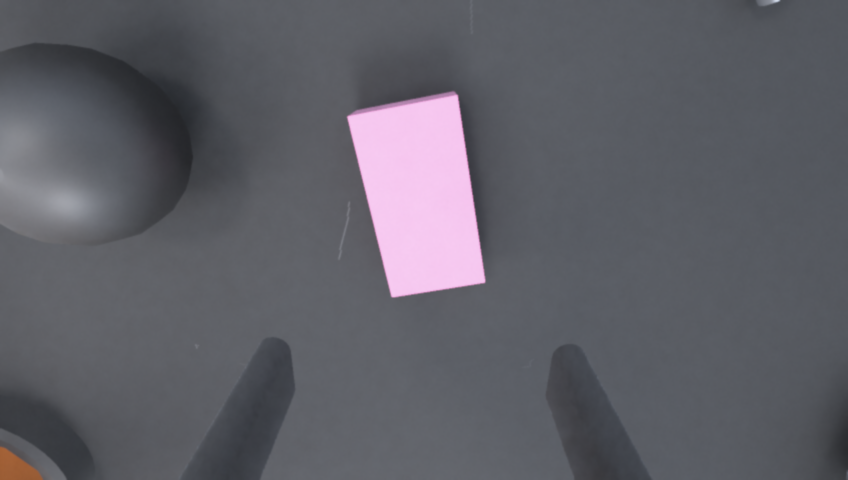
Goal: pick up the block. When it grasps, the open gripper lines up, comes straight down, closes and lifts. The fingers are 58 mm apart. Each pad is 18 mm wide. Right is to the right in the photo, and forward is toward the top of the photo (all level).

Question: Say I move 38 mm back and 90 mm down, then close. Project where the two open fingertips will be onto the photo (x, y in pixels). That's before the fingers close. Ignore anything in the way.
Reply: (360, 306) and (487, 309)

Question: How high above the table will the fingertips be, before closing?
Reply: 8 mm

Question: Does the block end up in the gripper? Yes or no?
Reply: No

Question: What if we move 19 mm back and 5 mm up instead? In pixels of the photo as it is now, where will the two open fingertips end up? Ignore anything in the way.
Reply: (296, 451) and (544, 457)

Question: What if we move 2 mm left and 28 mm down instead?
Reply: (315, 305) and (517, 309)

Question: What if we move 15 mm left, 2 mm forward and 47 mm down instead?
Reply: (289, 268) and (467, 272)

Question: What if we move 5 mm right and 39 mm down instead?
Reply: (346, 286) and (533, 290)
